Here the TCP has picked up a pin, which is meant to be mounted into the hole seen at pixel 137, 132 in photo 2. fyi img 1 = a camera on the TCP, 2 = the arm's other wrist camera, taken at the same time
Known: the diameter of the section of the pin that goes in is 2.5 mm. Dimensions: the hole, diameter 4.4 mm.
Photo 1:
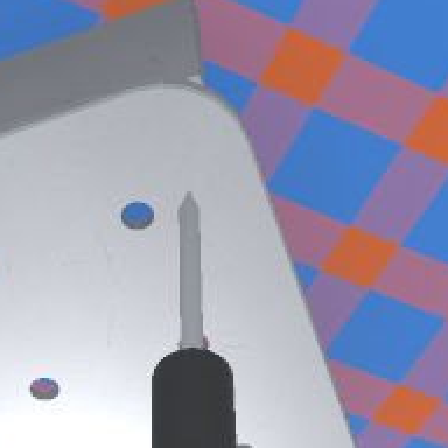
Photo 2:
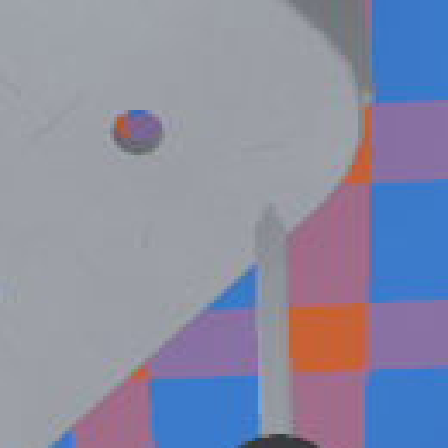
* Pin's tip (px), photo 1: (188, 192)
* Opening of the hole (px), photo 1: (137, 216)
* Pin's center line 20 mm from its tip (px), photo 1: (190, 292)
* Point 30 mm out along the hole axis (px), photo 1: (142, 362)
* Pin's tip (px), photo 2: (269, 204)
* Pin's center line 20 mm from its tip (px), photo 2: (273, 351)
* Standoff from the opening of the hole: 8.8 mm
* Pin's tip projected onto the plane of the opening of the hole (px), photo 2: (266, 144)
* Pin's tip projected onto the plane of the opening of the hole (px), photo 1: (185, 153)
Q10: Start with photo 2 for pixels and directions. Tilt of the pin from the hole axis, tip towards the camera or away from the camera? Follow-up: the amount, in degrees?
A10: 2° away
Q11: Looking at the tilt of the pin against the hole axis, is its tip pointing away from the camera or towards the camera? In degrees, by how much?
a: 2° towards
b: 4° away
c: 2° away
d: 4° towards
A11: c
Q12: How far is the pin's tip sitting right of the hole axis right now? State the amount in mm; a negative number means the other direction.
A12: 11.1
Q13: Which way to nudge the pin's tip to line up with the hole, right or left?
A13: Left
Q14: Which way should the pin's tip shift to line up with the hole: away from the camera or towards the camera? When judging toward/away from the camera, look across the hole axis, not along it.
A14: Towards
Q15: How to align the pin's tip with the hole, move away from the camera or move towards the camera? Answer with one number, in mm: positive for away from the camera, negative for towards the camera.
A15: -1.4
